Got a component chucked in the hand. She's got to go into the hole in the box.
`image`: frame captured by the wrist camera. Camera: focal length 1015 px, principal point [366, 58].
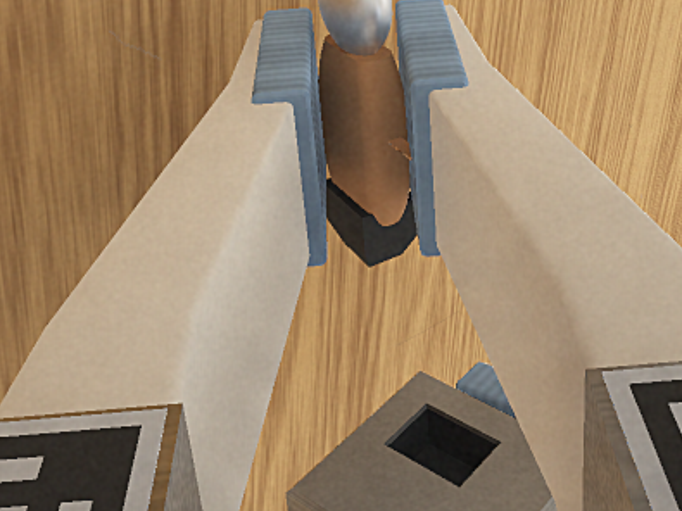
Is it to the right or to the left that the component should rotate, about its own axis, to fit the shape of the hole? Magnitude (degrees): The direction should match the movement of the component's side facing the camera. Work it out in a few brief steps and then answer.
Across its tip, its midline runs from [356, 255] to [388, 242]
Matched to the hole, that would run from [360, 257] to [384, 240]
So it's rolled about 20° to the left
Answer: 20° right

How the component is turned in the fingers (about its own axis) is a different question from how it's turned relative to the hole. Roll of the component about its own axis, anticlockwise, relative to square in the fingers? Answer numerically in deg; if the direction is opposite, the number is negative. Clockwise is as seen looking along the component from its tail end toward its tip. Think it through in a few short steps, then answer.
Across its tip, its midline runs from [356, 255] to [388, 242]
Square in the fingers, that would run from [354, 250] to [391, 247]
So it's rolled about 28° anticlockwise
Answer: 28

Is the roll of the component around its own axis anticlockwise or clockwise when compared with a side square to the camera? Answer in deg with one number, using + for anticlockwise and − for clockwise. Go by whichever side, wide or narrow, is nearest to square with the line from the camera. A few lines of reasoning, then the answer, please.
Across its tip, its midline runs from [356, 255] to [388, 242]
Square to the camera, that would run from [354, 250] to [391, 247]
So it's rolled about 28° anticlockwise
Answer: 28

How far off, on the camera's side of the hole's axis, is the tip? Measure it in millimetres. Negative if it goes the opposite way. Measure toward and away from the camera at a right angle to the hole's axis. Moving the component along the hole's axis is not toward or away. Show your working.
Tip at [372, 249], hole at [442, 443]
Gap along the axis ≈ 23.0 mm
Pushed straight in, it lands at [382, 369]
Its miss has a component of 77.5 px further from the camera
Scale that way ≈ 4.66 px/mm
Offset = 77.5 / 4.66 = 16.6 mm
Answer: -16.6

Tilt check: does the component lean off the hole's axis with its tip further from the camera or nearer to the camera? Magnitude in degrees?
0°

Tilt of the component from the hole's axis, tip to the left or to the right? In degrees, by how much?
0°

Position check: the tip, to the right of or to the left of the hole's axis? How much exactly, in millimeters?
8.2 mm left

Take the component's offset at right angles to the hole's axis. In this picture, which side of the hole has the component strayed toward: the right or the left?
It has strayed toward the left.
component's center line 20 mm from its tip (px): [364, 132]
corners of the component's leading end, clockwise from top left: [344, 243], [376, 231], [402, 254], [369, 267]
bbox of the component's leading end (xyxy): [344, 231, 402, 267]
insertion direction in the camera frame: [0.07, 0.91, 0.40]
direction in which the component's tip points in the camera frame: [0.07, 0.91, 0.40]
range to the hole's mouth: 15.8 cm
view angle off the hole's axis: 46°
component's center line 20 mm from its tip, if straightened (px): [363, 132]
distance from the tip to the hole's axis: 18.5 mm
